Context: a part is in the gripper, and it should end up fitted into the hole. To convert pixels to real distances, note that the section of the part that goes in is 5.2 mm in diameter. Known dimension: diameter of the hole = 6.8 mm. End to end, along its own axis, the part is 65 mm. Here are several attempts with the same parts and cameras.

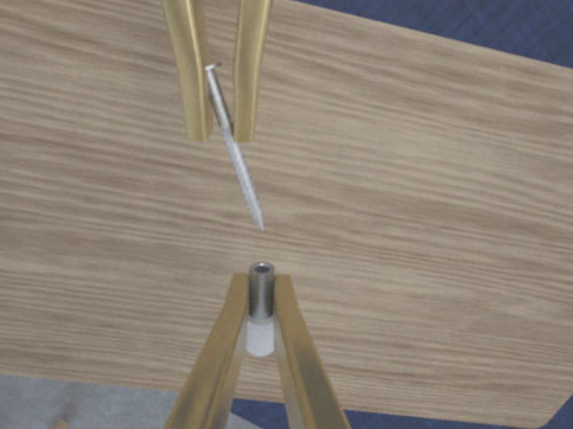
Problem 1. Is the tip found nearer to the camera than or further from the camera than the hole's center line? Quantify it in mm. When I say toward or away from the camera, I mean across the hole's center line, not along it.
Further, 1.7 mm
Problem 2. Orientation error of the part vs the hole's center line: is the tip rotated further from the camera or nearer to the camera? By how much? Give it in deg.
Nearer, 1.9°
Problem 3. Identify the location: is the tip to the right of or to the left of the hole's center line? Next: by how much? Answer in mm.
0.0 mm

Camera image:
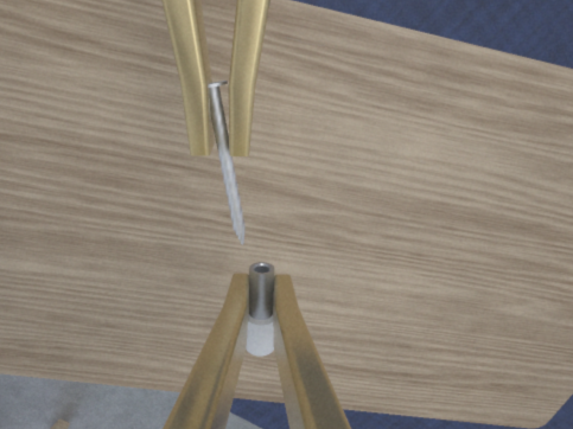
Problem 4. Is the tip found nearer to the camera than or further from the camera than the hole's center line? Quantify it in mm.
Further, 4.6 mm
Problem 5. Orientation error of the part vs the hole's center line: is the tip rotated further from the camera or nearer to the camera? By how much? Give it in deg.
Nearer, 0.8°
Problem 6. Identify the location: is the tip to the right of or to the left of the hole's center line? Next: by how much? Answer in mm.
Left, 8.5 mm

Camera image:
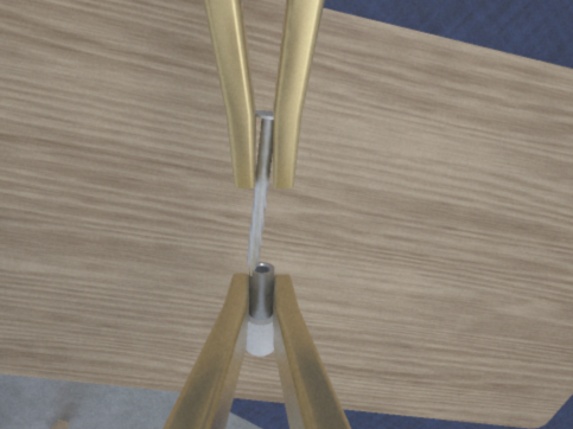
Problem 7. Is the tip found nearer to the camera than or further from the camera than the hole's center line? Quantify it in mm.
Nearer, 6.8 mm
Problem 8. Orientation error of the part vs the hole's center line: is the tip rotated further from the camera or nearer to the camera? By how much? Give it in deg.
Further, 1.0°
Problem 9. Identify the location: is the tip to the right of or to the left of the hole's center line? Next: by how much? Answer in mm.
Left, 4.5 mm

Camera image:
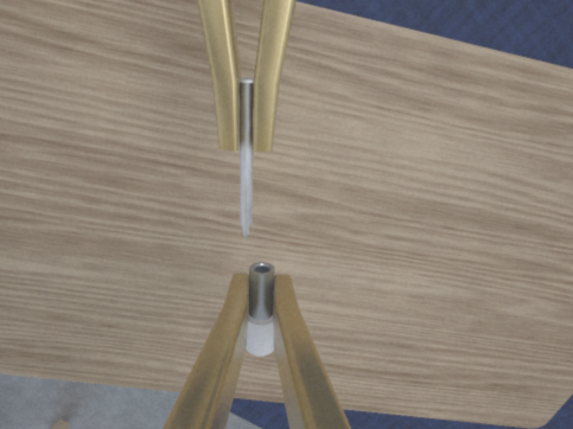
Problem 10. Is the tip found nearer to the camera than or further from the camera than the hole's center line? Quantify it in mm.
Further, 8.0 mm
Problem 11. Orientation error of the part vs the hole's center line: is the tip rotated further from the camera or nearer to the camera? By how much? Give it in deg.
0.0°
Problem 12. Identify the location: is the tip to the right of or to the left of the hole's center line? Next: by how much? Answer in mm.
Left, 7.1 mm

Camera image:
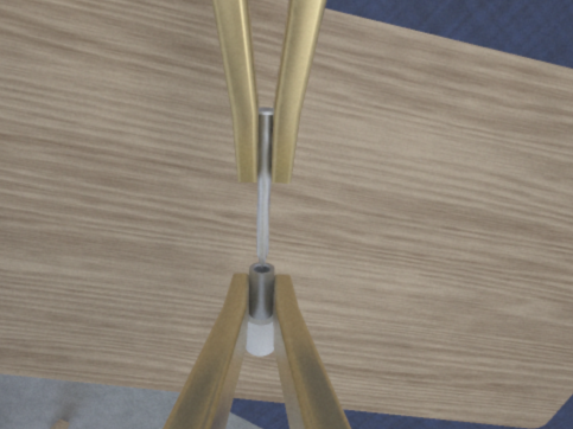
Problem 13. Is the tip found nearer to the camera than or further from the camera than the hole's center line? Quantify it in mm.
0.0 mm
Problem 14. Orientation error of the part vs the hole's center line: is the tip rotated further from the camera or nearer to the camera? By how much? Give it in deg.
0.0°
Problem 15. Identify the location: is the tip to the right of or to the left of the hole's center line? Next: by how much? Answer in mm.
0.0 mm

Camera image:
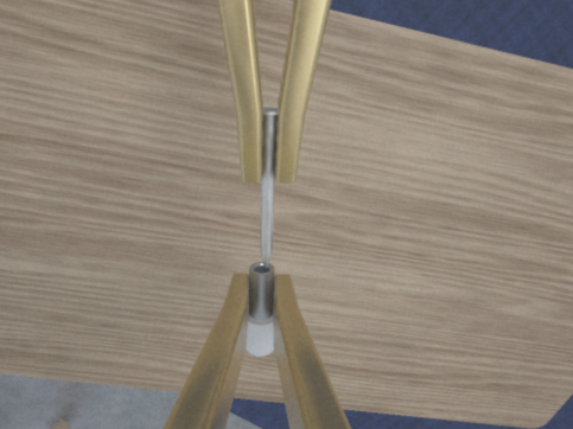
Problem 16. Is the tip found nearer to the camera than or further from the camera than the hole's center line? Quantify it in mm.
0.0 mm
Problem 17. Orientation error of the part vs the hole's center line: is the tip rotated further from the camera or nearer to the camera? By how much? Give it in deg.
0.0°
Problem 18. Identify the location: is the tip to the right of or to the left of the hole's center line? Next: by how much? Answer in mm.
Right, 1.6 mm

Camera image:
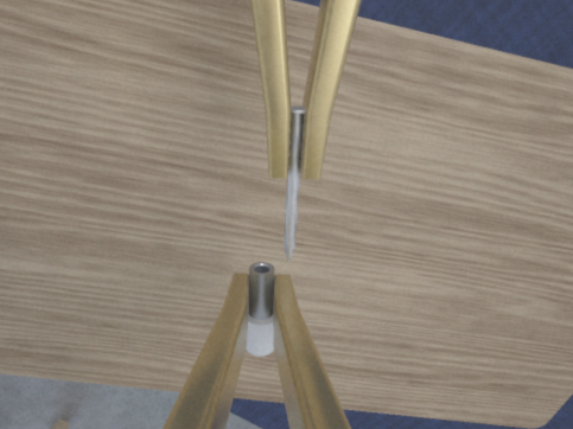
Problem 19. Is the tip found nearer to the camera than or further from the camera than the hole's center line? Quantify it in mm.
Further, 6.5 mm
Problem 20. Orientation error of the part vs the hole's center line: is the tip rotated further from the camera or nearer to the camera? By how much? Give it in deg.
0.0°
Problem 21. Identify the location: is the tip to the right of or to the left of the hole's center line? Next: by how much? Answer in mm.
Right, 11.4 mm

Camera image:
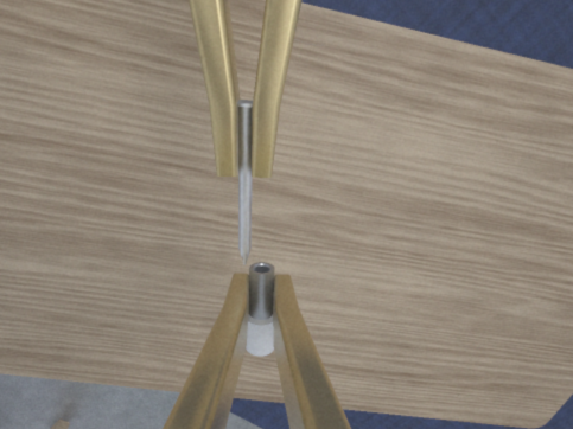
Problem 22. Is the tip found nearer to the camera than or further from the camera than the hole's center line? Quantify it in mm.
Nearer, 2.2 mm
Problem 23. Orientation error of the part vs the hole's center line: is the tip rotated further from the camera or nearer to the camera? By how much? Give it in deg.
Further, 0.1°
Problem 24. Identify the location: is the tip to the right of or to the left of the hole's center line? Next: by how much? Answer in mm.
Left, 7.4 mm
